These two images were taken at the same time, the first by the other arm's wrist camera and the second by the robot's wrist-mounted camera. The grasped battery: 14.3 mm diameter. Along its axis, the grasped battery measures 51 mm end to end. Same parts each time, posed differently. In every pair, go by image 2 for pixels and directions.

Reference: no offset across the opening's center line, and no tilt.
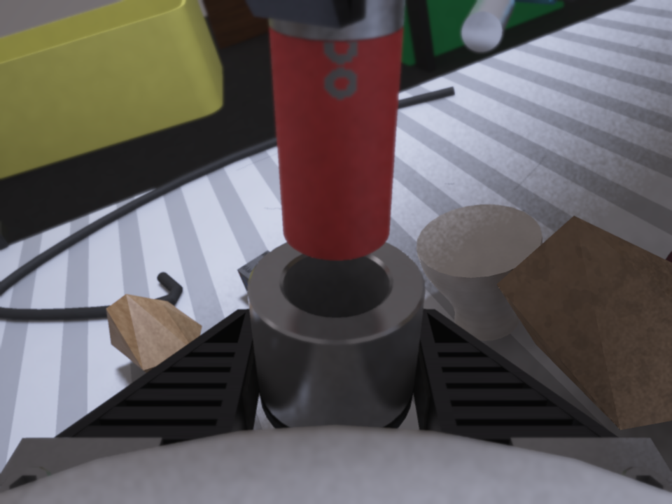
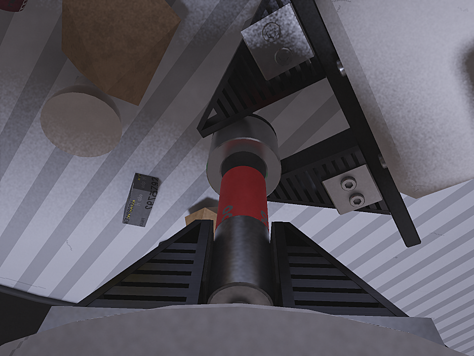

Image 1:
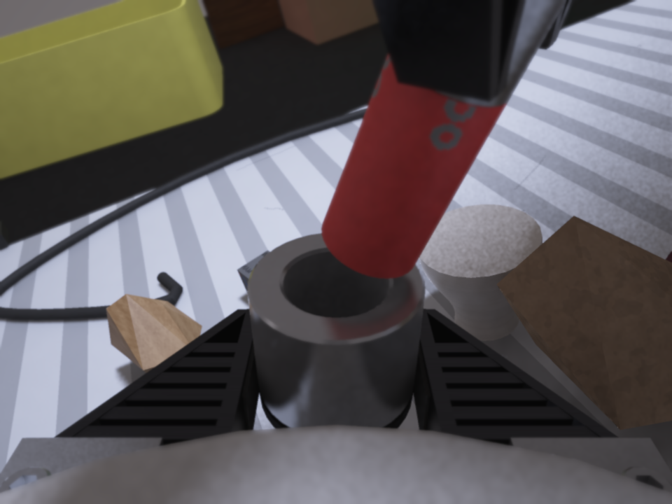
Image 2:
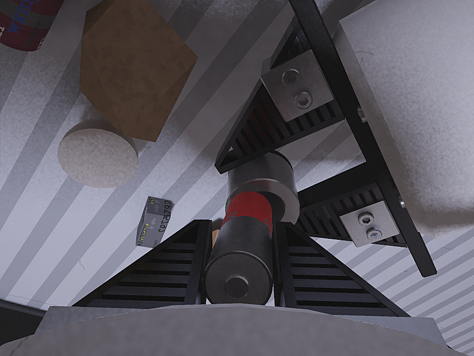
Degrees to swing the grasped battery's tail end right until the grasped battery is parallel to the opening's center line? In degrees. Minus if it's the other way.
2

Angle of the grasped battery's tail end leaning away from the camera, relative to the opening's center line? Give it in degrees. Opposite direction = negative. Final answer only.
-19

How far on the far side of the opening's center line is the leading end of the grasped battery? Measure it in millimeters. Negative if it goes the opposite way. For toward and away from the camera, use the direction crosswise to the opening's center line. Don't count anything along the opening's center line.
-3.0
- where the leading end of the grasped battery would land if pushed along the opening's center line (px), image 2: (249, 204)

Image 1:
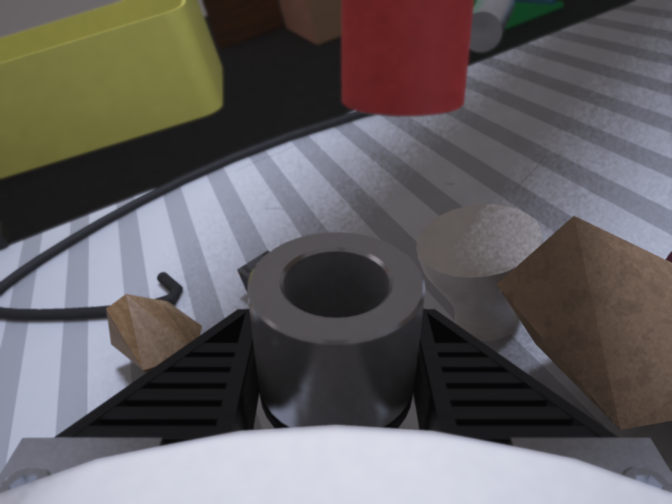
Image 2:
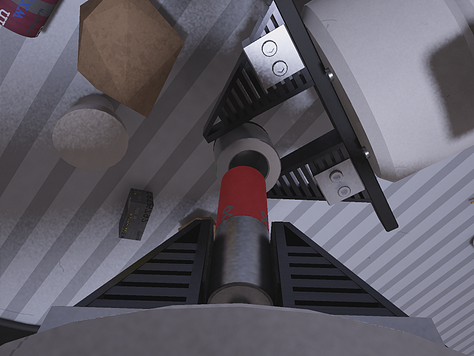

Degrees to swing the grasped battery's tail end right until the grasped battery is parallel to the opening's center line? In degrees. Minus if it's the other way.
8

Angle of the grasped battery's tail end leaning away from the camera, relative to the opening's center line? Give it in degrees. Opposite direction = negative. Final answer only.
3

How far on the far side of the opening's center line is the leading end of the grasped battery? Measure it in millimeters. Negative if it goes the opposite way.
-7.2
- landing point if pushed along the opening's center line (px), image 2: (235, 155)

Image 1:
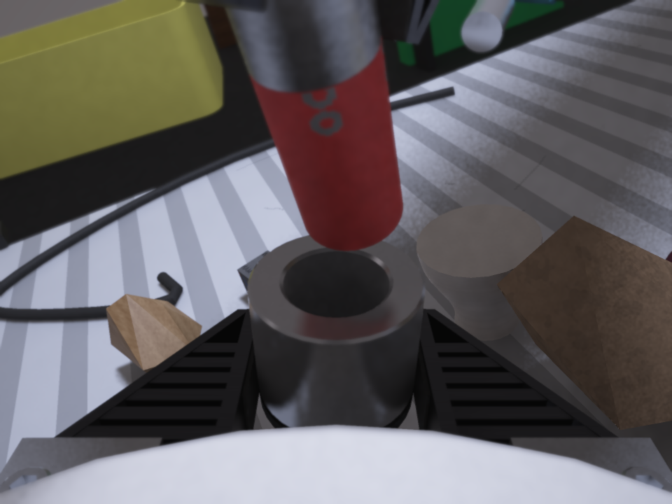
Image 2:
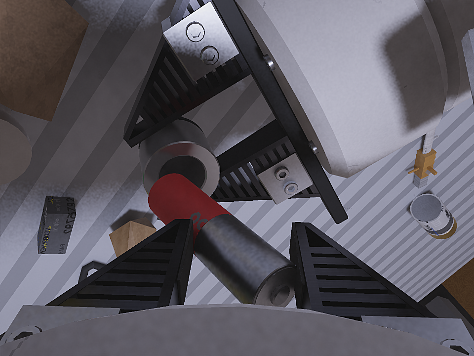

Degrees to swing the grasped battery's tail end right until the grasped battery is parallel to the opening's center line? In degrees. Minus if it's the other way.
-21

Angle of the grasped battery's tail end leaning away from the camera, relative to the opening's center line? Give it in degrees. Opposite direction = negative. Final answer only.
3
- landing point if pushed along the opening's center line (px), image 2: (165, 181)
